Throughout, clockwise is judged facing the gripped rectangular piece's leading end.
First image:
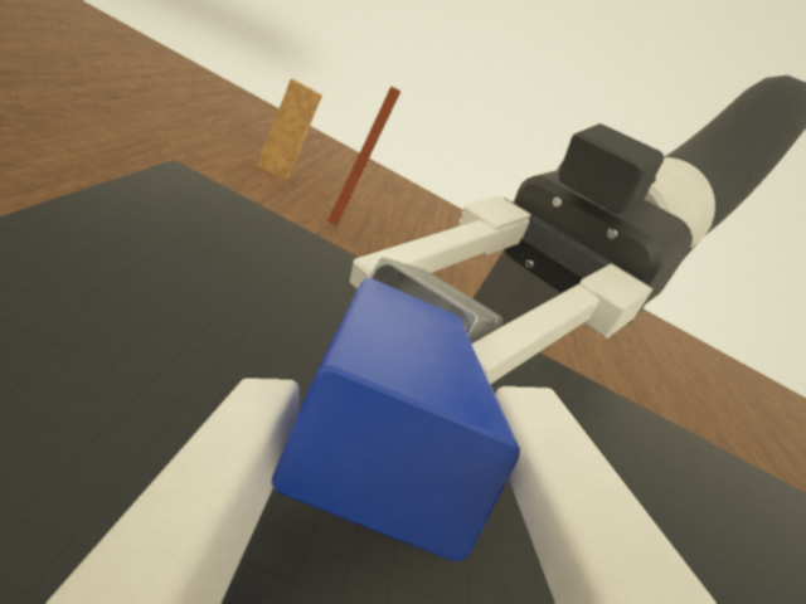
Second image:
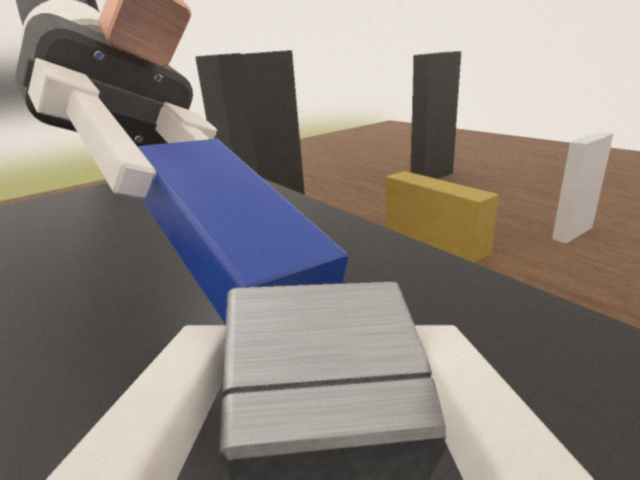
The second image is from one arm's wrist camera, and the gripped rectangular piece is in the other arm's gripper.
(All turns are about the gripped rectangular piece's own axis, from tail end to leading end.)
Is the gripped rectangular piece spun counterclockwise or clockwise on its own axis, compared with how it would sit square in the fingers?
counterclockwise
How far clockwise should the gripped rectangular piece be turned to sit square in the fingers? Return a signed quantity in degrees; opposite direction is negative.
+22
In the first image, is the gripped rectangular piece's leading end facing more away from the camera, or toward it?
away
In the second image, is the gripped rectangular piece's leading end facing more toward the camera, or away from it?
toward
